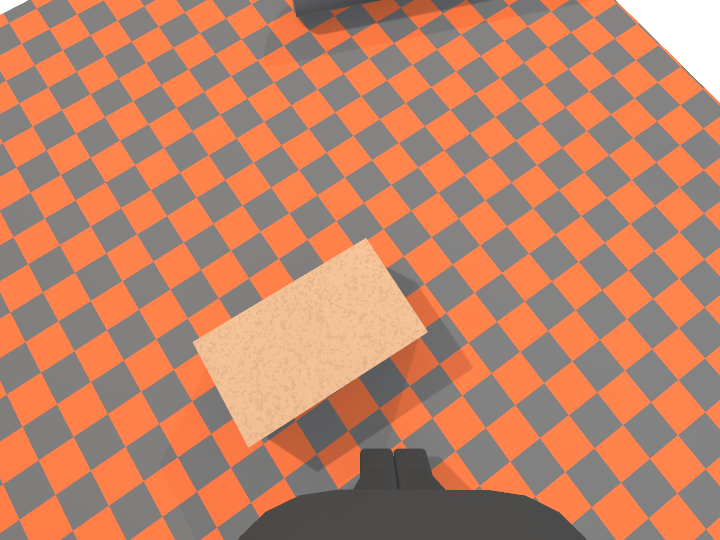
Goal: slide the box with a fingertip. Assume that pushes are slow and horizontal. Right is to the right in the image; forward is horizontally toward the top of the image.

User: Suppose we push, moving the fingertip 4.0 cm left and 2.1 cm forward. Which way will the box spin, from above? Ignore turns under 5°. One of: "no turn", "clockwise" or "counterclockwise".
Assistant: clockwise
